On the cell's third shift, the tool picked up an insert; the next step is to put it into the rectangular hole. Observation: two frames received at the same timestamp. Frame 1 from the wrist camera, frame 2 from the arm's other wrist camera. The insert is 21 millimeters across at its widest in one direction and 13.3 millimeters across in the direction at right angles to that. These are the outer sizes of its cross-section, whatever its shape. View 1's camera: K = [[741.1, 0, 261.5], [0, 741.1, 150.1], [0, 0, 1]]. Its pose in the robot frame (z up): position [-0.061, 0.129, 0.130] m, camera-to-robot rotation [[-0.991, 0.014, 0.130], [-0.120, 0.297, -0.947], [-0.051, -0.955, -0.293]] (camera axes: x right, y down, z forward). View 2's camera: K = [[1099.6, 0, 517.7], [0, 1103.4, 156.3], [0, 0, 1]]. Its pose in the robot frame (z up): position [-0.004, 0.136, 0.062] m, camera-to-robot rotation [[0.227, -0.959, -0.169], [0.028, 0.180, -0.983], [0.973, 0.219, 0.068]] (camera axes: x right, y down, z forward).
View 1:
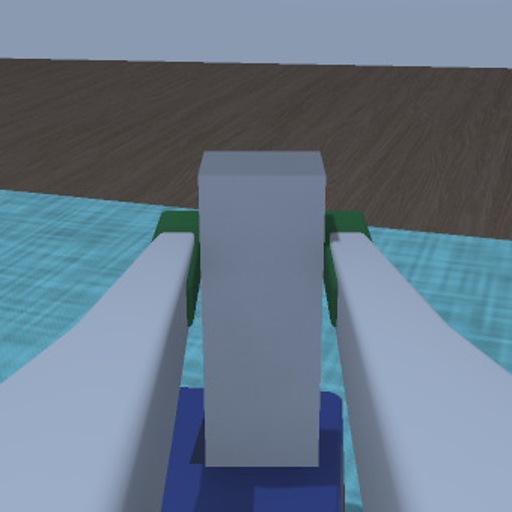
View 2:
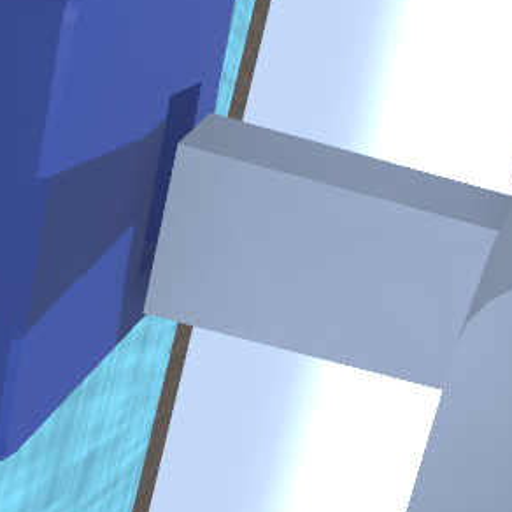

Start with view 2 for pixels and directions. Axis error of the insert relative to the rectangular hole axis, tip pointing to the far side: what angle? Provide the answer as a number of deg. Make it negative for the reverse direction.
-1.1

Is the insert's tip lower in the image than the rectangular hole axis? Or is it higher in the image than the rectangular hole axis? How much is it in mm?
lower, 3.7 mm

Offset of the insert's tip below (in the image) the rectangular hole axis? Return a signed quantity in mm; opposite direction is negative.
3.7

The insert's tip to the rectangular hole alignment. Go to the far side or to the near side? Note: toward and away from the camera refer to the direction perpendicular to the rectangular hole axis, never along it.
far side

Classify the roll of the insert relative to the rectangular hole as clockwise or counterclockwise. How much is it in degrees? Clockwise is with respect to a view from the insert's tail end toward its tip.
counterclockwise, 6.9°

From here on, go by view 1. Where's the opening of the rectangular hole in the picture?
(249, 441)

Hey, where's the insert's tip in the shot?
(262, 443)

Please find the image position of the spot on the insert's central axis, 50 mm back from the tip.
(262, 204)

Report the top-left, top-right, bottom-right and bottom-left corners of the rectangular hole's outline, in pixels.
(203, 417), (305, 420), (300, 468), (189, 463)

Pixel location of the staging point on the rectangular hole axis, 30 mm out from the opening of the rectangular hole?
(240, 308)

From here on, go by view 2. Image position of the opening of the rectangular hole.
(171, 176)

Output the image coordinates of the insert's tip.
(177, 210)

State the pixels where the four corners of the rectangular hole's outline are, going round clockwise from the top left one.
(170, 95), (201, 81), (171, 247), (137, 278)

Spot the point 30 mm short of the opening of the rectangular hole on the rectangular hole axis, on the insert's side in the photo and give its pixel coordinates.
(415, 230)

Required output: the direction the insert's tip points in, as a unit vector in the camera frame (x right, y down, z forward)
[-0.96, -0.27, -0.08]

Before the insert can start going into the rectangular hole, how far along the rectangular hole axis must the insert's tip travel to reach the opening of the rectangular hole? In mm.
2.2 mm

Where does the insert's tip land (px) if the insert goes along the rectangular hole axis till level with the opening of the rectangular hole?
(159, 206)

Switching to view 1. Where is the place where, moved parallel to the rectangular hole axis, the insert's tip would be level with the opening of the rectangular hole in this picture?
(262, 452)

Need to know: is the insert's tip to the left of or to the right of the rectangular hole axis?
right
